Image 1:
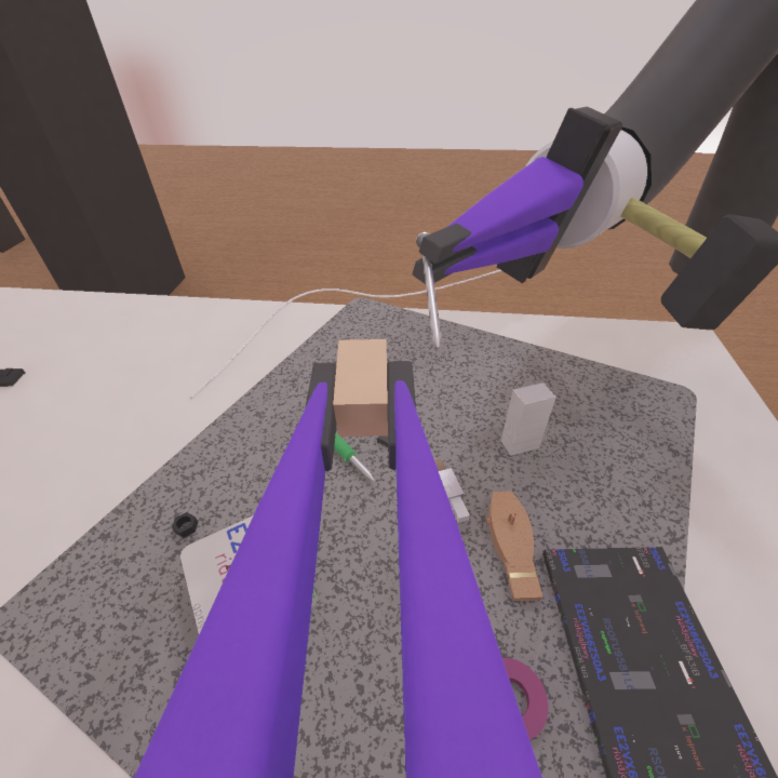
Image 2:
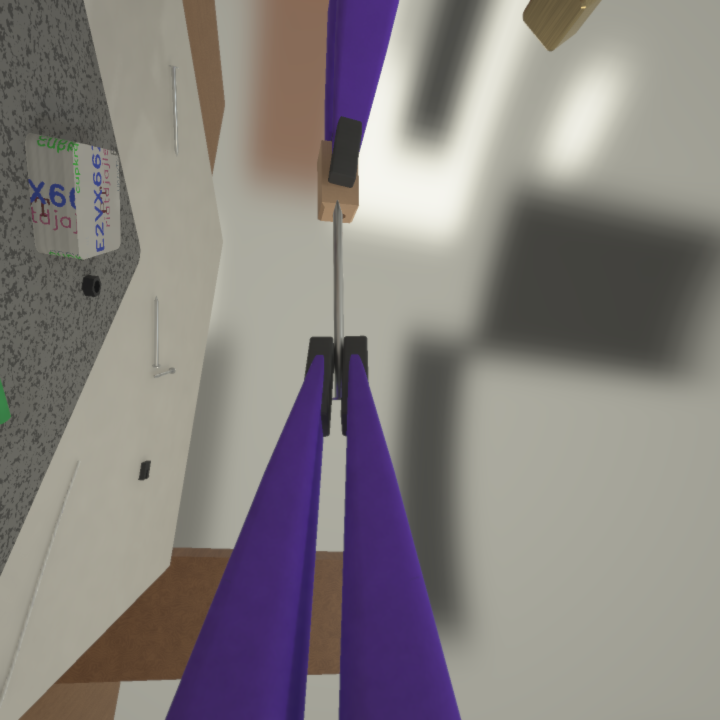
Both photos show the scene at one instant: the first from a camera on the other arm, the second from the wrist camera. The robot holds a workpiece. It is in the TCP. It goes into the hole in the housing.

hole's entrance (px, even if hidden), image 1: (362, 353)
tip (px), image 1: (438, 347)
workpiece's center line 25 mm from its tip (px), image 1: (433, 307)
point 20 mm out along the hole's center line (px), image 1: (363, 318)
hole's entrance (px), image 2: (338, 216)
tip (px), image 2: (337, 200)
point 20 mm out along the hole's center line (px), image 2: (339, 256)
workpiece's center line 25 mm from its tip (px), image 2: (338, 260)
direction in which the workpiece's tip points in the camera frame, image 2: [-0.02, -0.99, 0.11]
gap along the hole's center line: 8.1 mm
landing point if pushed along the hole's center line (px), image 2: (337, 181)
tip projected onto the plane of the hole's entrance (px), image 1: (440, 362)

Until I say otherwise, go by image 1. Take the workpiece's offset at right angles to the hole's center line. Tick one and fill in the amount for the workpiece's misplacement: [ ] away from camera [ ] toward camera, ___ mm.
Away from camera, 6.8 mm

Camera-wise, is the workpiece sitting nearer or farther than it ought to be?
farther

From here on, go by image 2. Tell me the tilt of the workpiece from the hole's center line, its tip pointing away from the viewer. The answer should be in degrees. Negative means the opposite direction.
0
